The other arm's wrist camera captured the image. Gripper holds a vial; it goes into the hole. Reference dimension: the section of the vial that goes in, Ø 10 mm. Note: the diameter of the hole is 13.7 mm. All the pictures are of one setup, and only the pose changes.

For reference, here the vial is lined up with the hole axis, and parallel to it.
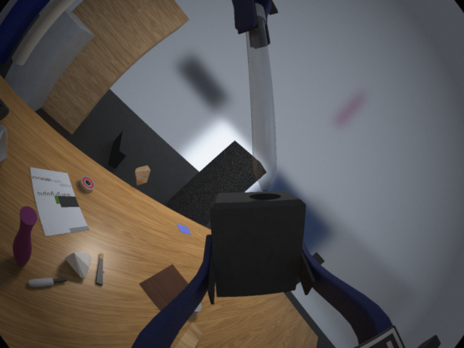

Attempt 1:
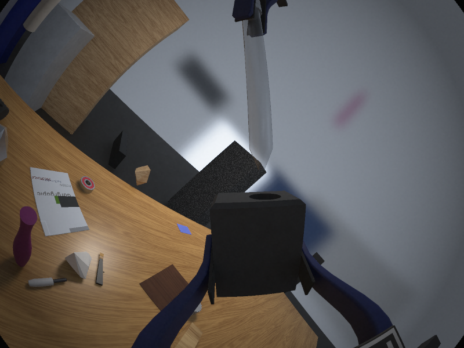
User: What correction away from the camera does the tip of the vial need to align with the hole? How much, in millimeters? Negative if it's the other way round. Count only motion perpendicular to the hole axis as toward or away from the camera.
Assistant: -0.4

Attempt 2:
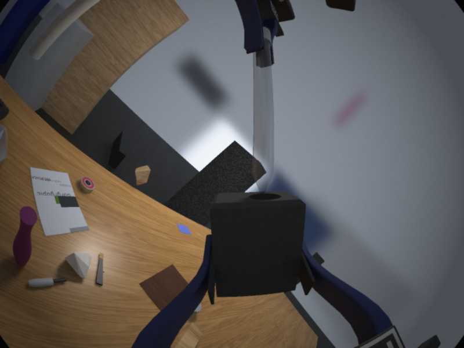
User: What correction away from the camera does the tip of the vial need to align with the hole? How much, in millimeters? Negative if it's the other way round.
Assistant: -7.8

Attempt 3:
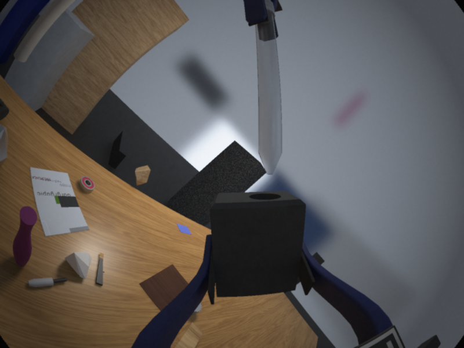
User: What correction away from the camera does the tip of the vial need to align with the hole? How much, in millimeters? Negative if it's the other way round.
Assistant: 0.1

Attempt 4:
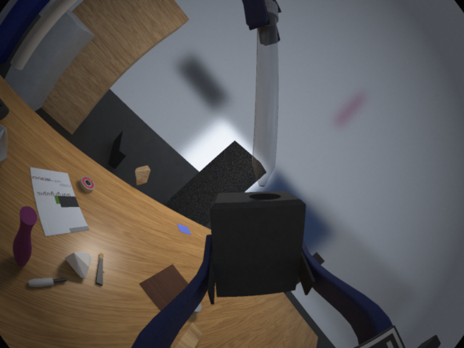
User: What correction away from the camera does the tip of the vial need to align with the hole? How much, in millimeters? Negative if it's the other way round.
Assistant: -1.9

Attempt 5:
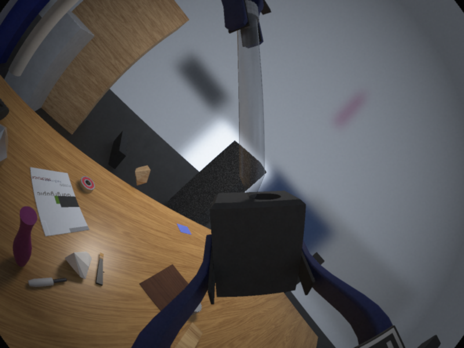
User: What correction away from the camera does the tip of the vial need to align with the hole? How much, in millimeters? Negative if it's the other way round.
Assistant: 4.7

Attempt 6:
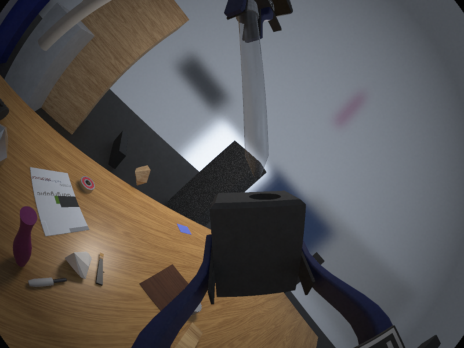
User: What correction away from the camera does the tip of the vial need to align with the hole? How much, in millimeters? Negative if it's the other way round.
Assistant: -0.1

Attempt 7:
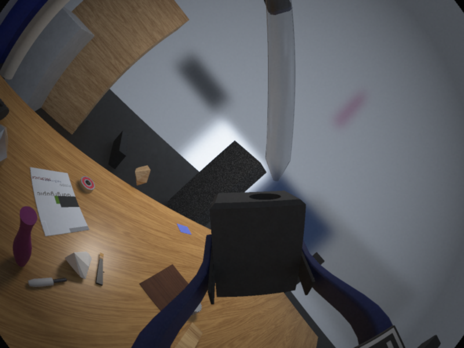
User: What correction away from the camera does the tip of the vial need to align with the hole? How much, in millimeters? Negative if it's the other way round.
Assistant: 1.3
